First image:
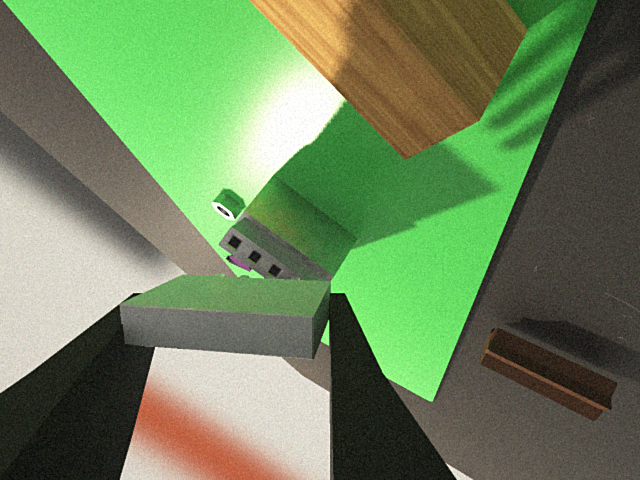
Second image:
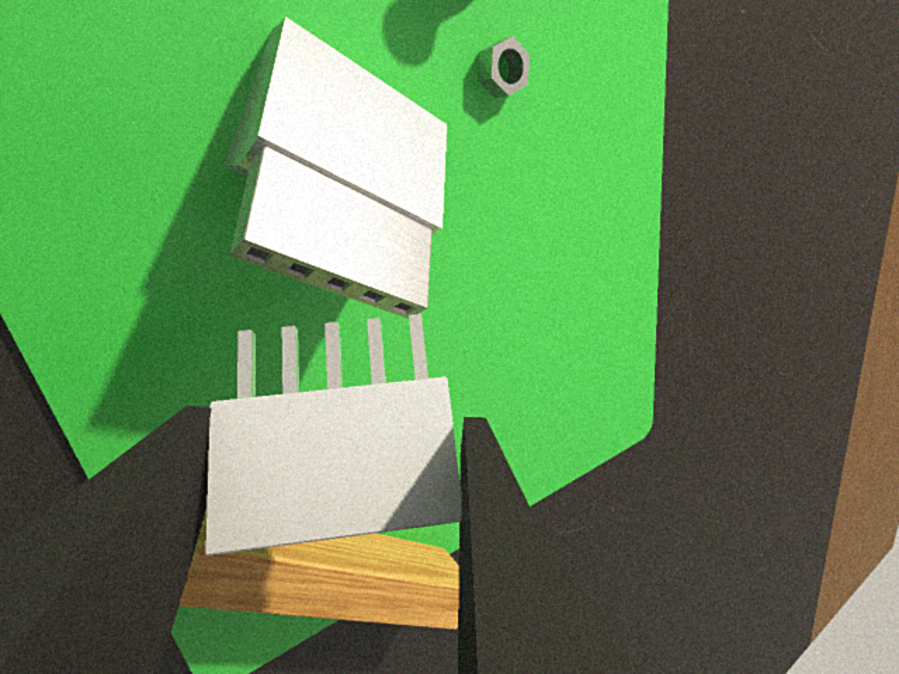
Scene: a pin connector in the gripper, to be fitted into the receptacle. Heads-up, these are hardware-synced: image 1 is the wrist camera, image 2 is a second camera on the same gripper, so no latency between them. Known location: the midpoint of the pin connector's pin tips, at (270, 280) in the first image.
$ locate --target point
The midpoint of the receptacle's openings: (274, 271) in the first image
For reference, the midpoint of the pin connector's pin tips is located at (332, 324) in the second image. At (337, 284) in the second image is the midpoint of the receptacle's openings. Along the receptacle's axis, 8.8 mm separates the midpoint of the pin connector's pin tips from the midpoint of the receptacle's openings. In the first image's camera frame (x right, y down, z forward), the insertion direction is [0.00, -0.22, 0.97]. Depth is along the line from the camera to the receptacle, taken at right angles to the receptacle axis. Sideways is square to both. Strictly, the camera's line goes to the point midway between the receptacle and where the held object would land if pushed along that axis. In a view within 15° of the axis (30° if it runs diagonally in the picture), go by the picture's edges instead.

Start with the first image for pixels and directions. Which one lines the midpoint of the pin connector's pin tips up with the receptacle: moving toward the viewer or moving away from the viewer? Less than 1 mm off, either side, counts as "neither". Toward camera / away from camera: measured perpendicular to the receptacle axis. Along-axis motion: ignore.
neither
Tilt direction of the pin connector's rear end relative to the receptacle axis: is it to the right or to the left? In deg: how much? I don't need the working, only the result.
9° left
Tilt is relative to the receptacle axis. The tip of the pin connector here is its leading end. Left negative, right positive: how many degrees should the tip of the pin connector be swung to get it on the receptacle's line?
-9°
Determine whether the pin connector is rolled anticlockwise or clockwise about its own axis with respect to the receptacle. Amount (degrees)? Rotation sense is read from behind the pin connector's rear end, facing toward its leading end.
37° anticlockwise
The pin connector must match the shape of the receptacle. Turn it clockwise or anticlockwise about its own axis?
Clockwise
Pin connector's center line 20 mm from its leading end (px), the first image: (246, 301)
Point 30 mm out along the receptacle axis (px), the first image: (257, 307)
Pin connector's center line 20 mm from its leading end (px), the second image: (337, 428)
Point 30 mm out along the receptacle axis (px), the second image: (318, 434)
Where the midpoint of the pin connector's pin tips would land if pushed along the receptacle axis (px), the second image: (337, 284)
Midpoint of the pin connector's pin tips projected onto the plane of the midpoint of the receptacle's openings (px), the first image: (274, 271)
